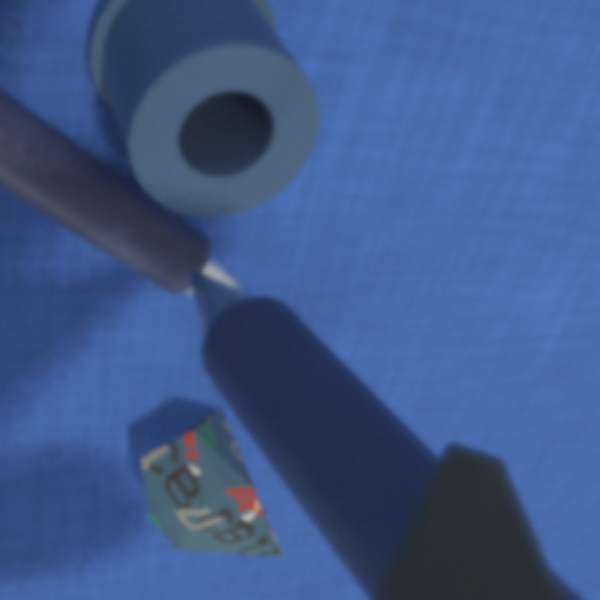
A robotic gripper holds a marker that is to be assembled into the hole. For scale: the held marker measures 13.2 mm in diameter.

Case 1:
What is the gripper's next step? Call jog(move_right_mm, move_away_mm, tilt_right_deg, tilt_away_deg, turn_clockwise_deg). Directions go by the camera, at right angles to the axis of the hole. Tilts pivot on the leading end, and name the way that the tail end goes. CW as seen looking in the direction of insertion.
jog(12.0, -15.7, -9, 13, 0)
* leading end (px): (193,273)
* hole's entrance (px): (226,135)
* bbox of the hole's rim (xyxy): [178, 90, 274, 176]
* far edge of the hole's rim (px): (240,172)
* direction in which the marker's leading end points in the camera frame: [-0.53, -0.46, 0.71]
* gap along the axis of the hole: 6.2 mm
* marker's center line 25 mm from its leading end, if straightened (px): (239,394)
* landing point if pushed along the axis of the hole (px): (184,249)
